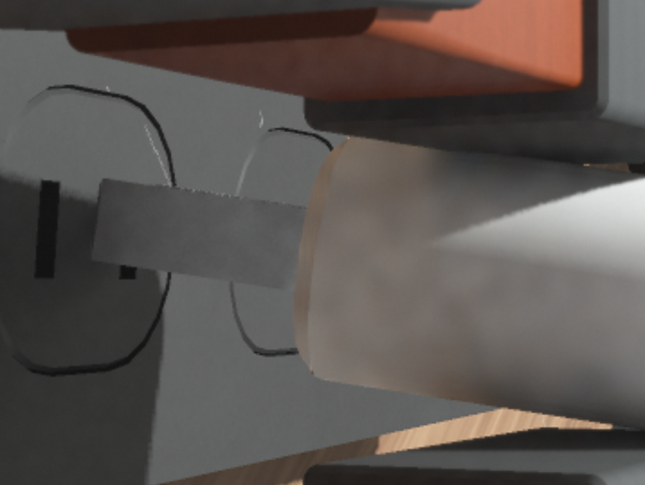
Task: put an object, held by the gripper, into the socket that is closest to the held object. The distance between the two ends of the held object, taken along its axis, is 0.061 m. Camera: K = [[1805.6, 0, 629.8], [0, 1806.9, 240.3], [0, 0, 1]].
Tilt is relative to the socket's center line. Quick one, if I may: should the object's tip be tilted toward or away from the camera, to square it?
Away
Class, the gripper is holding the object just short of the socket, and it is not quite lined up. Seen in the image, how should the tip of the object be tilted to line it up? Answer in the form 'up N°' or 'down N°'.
down 5°
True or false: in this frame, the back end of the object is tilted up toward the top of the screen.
False
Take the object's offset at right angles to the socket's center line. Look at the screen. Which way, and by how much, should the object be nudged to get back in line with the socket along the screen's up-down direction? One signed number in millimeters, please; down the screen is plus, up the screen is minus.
+1 mm
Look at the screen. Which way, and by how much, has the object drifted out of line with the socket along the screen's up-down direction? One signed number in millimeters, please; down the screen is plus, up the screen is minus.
-1 mm
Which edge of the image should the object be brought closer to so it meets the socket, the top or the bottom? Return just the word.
bottom
